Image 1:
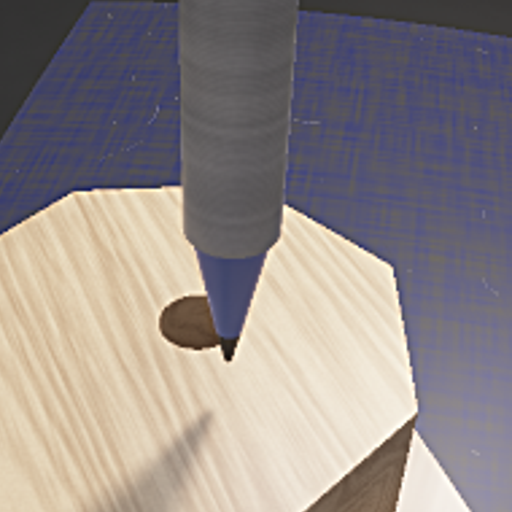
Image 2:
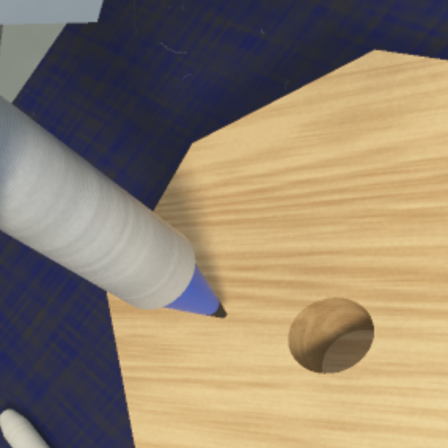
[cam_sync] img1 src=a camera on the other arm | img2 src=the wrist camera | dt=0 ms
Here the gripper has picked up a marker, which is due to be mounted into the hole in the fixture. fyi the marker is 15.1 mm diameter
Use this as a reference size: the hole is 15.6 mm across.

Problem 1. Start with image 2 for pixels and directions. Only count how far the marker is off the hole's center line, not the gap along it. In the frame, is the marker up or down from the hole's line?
It's up from the line in the frame.

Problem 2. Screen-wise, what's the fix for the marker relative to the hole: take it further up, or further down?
Take it further down on the screen.

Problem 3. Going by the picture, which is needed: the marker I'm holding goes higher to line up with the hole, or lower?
lower

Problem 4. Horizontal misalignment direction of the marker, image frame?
left

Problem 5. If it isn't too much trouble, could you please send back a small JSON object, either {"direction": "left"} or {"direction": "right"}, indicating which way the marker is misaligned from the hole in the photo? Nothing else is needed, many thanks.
{"direction": "left"}
